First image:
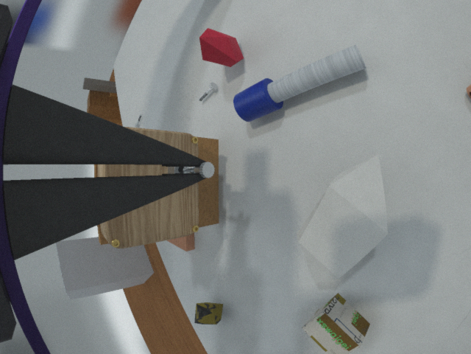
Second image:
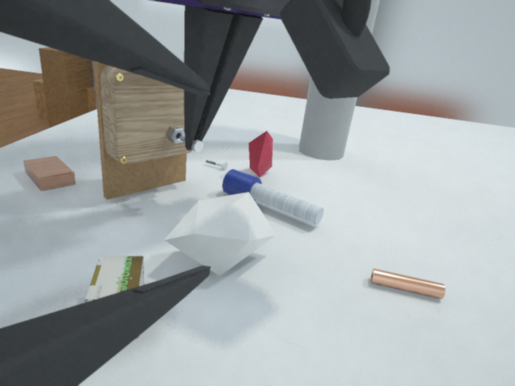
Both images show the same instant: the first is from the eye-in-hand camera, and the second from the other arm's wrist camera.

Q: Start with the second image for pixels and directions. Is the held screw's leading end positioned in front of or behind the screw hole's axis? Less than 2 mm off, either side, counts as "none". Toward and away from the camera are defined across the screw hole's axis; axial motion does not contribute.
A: none
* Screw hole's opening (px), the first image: x=182, y=169
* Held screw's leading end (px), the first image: x=185, y=169
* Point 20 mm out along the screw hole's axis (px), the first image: x=199, y=169
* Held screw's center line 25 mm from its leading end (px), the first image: x=207, y=169
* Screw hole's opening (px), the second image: x=179, y=136
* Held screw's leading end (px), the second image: x=181, y=137
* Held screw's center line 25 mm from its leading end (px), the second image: x=198, y=146
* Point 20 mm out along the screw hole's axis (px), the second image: x=192, y=143
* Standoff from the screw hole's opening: 3.1 mm
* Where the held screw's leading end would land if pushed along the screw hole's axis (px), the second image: x=179, y=136
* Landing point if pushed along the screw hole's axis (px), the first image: x=182, y=169
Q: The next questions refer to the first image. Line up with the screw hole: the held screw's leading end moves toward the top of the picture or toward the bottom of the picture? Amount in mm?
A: 0.0 mm
